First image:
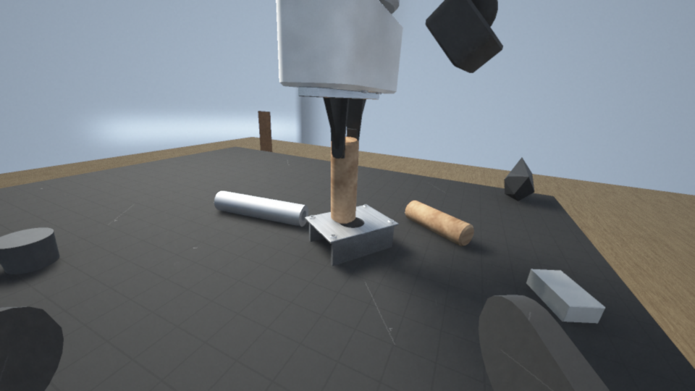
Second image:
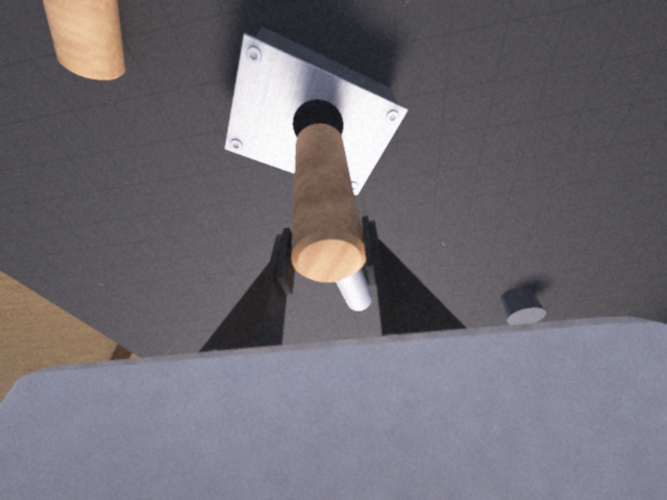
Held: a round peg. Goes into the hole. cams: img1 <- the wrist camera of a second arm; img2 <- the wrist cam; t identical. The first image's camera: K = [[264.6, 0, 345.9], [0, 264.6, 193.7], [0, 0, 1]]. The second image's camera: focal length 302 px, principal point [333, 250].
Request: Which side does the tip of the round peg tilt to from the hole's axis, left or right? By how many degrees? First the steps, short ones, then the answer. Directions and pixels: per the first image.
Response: Tip at [343, 218]
50 mm back along its center line: [344, 171]
If it were straight, that would be at [345, 169]
The difference has a component of 0.9 px left
At about 1.07 px/mm, that's 0.9 / 1.07 = 0.8 mm
Its rear end leans asin(0.8 / 50) = 1° that way, so its tip points right
So: Right, 1°
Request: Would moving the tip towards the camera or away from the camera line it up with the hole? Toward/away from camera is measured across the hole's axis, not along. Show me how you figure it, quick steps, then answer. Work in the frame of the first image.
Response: The first image: tip at [343, 218], hole at [351, 221]
The second image: tip at [319, 146], hole at [318, 126]
Let g be the gap along the axis, d the offset away from the first image's camera, and s the offset to the right in the first image
s ≈ -8.5 mm
In the first image it looks 3.3 mm out along the axis: 0.9 g + 0.44 d + 0.01 s = 3.3
In the second image it looks 1.6 mm across the axis (right is positive): -0.76 d - 0.64 s = 1.6
Solving: g = 1.3 mm, d = 5.1 mm
So: Towards
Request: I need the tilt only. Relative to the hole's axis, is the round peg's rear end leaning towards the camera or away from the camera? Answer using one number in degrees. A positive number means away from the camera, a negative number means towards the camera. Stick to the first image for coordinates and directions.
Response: -4
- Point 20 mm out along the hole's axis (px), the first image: [352, 203]
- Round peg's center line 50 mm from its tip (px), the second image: [324, 207]
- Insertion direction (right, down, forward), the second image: [0.00, -0.74, 0.67]
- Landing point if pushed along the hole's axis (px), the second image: [319, 145]
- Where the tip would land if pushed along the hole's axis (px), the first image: [343, 219]
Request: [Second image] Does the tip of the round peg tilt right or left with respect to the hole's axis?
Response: Left
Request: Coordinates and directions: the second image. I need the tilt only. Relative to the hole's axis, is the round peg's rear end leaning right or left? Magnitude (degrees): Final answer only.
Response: Right, 4°
